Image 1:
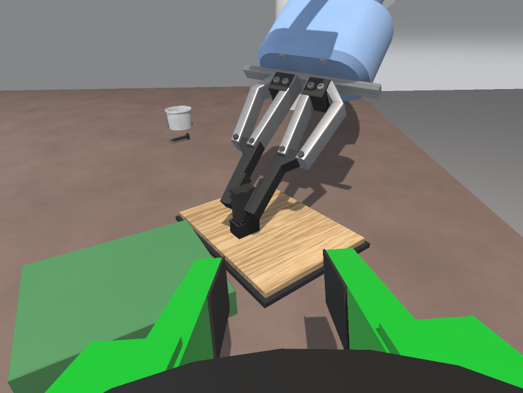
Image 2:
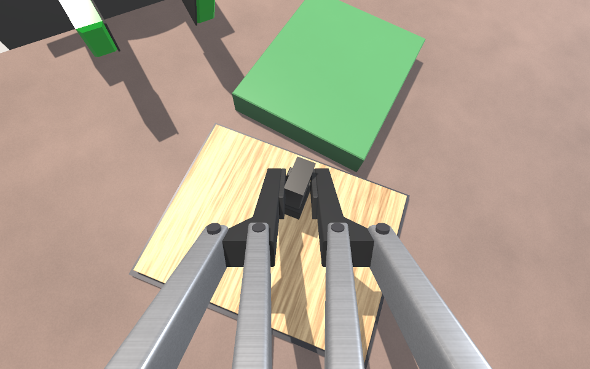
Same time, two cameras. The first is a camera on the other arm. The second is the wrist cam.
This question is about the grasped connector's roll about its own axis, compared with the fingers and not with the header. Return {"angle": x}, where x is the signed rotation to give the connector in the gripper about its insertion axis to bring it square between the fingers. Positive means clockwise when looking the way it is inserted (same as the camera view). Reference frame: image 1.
{"angle": -21}
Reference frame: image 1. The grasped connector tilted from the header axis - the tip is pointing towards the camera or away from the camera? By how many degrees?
0°
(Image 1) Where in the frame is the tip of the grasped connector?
(244, 218)
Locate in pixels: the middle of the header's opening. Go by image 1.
(244, 218)
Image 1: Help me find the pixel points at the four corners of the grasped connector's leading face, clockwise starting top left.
(232, 219), (249, 213), (255, 217), (238, 224)
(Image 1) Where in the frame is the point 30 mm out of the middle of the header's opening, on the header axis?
(242, 182)
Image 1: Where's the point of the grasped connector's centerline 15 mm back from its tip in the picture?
(243, 200)
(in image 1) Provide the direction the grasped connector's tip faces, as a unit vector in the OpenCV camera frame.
[0.02, 0.88, 0.47]
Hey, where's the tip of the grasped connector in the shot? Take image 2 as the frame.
(296, 193)
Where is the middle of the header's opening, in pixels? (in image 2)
(296, 194)
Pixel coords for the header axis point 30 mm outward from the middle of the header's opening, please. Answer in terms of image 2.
(300, 171)
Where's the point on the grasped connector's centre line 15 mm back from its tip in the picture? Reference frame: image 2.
(298, 183)
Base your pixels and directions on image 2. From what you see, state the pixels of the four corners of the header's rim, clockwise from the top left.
(293, 178), (309, 184), (298, 210), (282, 204)
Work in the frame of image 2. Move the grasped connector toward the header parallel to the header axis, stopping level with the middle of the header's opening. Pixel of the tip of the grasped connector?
(296, 193)
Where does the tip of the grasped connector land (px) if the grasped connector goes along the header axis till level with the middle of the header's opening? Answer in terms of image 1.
(244, 218)
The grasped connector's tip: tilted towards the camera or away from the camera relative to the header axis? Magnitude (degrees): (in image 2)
0°
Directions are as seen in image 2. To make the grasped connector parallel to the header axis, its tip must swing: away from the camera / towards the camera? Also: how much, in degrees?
0°
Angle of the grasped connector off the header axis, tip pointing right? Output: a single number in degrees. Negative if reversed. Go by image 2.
0
